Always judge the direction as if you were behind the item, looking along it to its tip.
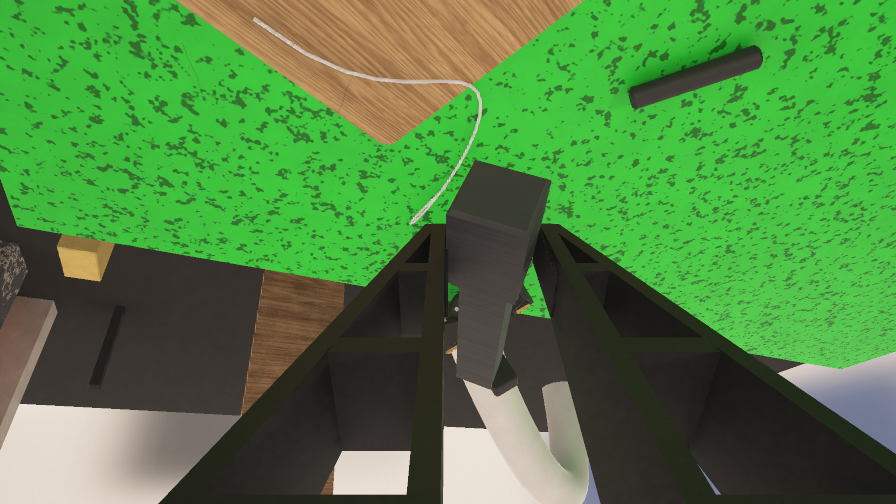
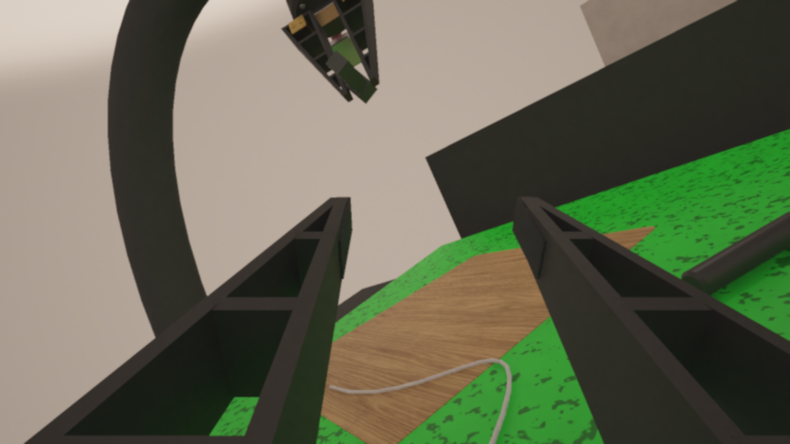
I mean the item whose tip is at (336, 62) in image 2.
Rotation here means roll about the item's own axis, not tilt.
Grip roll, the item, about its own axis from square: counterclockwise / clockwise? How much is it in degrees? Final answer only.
22° clockwise
